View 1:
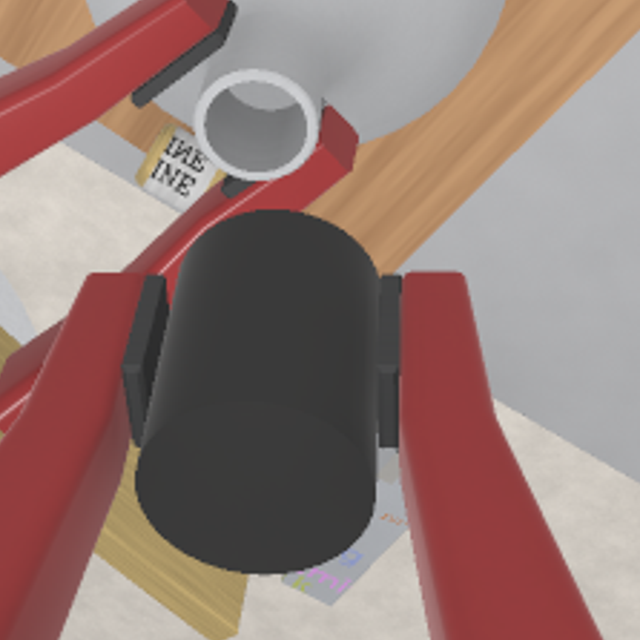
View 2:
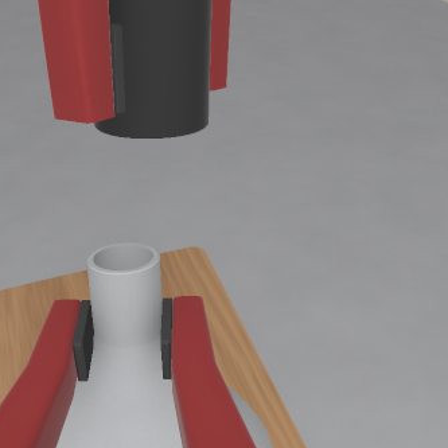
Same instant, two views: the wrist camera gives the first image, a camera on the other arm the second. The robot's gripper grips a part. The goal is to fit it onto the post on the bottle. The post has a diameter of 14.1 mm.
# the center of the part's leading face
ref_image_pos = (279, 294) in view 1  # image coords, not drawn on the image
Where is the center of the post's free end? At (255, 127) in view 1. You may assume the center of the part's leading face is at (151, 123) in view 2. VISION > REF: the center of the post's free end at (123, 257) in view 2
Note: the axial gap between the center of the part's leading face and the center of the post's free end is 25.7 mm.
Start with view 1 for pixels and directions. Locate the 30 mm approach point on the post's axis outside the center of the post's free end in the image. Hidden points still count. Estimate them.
(224, 279)

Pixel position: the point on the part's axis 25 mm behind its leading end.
(257, 472)

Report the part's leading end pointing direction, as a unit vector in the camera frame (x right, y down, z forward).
[-0.05, -0.62, 0.78]

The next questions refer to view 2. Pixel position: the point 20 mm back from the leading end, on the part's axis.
(151, 12)

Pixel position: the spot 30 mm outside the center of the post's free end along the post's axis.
(113, 102)

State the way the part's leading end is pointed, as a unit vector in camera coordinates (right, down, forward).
[-0.04, 0.84, 0.54]

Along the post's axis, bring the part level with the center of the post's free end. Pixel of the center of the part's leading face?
(156, 254)

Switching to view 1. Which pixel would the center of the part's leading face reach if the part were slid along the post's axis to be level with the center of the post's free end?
(298, 163)

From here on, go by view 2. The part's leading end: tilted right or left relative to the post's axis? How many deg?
left, 1 degree

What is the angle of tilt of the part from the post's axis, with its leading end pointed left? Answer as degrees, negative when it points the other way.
1

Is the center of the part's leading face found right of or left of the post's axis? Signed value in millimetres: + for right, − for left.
6.5

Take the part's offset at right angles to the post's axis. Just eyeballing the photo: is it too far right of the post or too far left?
It's too far right.
